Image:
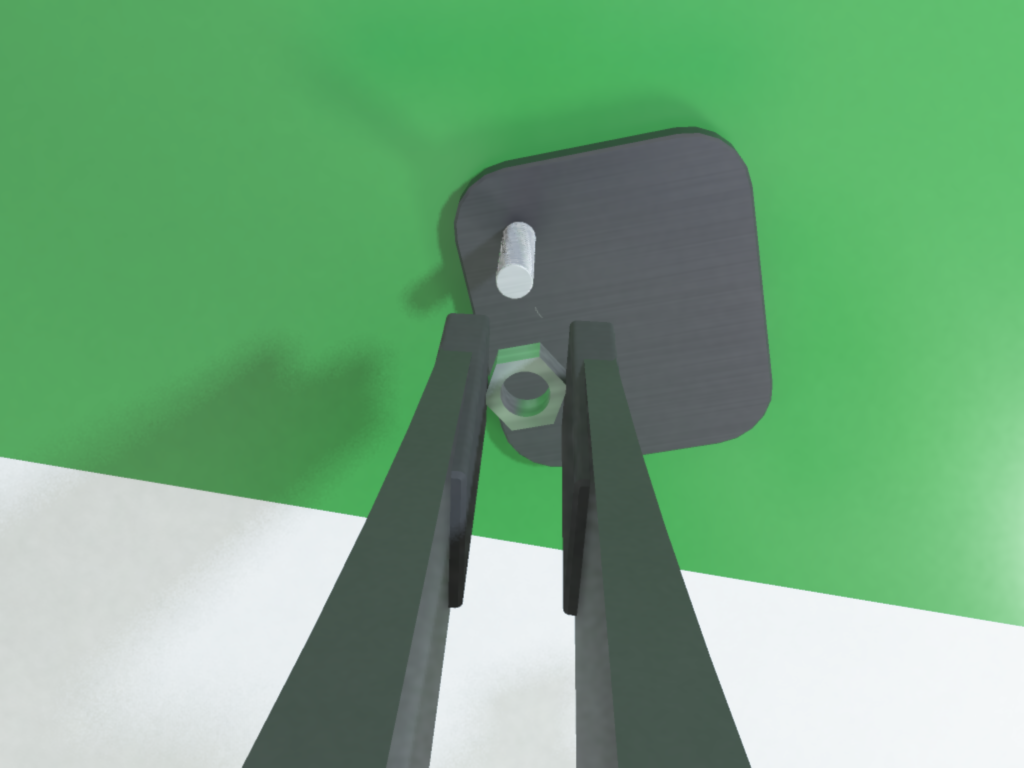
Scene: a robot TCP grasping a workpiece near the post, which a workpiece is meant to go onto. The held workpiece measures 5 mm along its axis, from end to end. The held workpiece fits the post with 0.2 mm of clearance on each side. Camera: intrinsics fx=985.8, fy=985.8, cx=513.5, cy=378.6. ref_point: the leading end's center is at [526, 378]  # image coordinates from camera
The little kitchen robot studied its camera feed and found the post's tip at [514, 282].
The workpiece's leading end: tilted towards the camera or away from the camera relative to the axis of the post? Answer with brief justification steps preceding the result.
Leading end at [526, 378]
10 mm back along its center line: [524, 411]
If it were straight, that would be at [524, 415]
The difference has a component of 3.8 px towards the camera
At about 7.01 px/mm, that's 3.8 / 7.01 = 0.5 mm
Its tail end leans asin(0.5 / 10) = 3° that way, so its leading end points away from the camera
Answer: Away
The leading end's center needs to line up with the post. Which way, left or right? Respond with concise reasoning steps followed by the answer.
Leading end at [526, 378], post at [514, 282]
Gap along the axis ≈ 28.5 mm
Pushed straight on, it lands at [531, 295]
Its miss has a component of 18.4 px right
Scale that way ≈ 6.31 px/mm
Offset = 18.4 / 6.31 = 2.9 mm
Answer: Left
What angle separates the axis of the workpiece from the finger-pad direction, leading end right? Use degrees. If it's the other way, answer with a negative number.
0
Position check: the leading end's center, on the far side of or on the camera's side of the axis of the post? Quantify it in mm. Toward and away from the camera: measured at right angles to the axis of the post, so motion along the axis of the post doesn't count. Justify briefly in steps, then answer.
Leading end at [526, 378], post at [514, 282]
Gap along the axis ≈ 28.5 mm
Pushed straight on, it lands at [531, 295]
Its miss has a component of 11.9 px away from the camera
Scale that way ≈ 5.86 px/mm
Offset = 11.9 / 5.86 = 2.0 mm
Answer: Far side, 2.0 mm
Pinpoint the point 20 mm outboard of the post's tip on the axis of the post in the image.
[508, 335]
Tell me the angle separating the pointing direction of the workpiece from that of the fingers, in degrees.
3 degrees
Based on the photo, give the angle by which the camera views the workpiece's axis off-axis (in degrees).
24 degrees
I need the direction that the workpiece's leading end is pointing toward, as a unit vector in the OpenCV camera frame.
[0.04, -0.41, 0.91]
